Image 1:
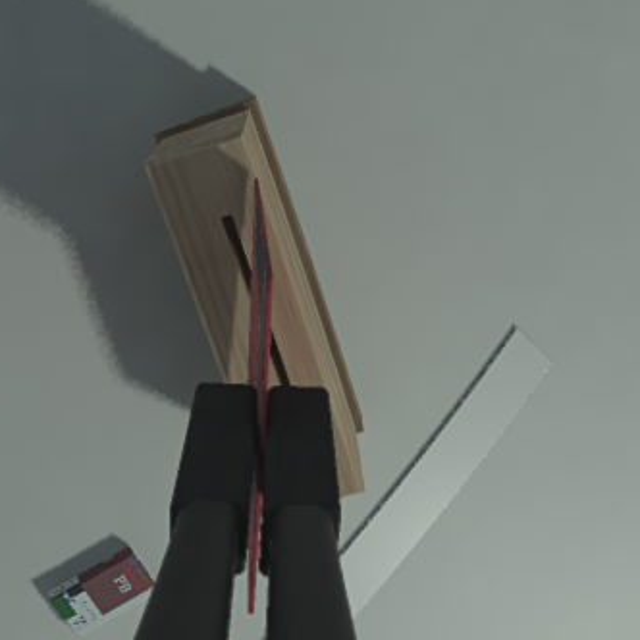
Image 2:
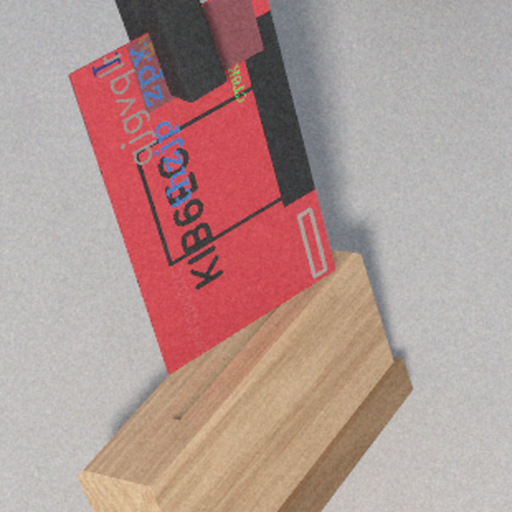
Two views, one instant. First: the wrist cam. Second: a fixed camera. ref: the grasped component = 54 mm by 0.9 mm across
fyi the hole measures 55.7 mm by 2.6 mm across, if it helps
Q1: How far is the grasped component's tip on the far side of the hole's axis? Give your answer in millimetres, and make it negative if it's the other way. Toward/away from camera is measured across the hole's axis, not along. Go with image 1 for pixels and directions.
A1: -8.3
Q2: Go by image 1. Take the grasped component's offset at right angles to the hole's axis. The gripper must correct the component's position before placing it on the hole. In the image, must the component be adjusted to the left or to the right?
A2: To the right
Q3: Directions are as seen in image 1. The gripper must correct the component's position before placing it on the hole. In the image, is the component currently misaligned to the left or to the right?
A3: To the left
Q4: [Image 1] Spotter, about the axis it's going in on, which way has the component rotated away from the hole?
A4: Clockwise
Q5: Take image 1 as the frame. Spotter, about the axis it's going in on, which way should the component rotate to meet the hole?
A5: Counterclockwise
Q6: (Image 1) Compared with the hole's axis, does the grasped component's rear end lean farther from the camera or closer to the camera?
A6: Closer
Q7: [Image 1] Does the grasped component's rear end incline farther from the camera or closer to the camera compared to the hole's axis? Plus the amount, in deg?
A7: 2° closer
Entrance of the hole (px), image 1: (264, 325)
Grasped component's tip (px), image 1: (252, 294)
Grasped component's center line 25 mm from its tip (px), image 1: (254, 328)
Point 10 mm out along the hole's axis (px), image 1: (263, 340)
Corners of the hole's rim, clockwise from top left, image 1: (220, 217), (231, 214), (304, 425), (294, 428)
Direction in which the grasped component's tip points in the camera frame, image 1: [0.10, -0.15, 0.98]
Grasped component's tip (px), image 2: (253, 321)
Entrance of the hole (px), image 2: (237, 349)
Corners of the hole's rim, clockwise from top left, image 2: (290, 283), (298, 284), (179, 420), (171, 418)
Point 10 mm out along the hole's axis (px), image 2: (225, 317)
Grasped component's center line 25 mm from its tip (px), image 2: (230, 241)
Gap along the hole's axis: 2.2 mm
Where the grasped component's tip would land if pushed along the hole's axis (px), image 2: (256, 327)
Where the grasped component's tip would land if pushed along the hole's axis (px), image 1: (252, 291)
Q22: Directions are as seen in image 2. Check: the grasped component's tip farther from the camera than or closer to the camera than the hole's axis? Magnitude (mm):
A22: 6.3 mm farther
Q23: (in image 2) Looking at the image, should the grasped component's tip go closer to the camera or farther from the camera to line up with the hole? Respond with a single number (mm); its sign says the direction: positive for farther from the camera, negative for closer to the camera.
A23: -6.3
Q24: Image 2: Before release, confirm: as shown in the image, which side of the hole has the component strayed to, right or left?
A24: Right
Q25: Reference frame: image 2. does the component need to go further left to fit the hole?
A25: yes
